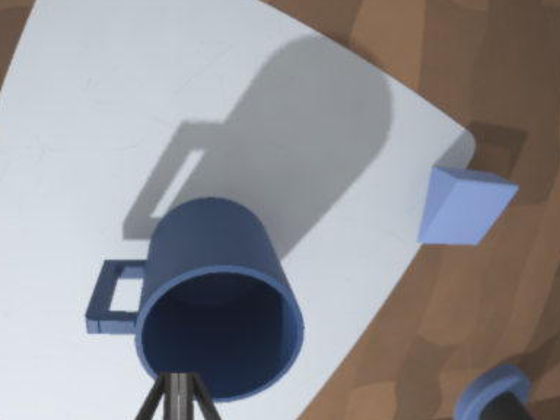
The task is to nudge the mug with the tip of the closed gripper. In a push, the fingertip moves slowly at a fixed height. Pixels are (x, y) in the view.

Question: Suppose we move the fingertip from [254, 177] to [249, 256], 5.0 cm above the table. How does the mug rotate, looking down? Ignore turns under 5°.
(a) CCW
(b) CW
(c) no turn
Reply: b
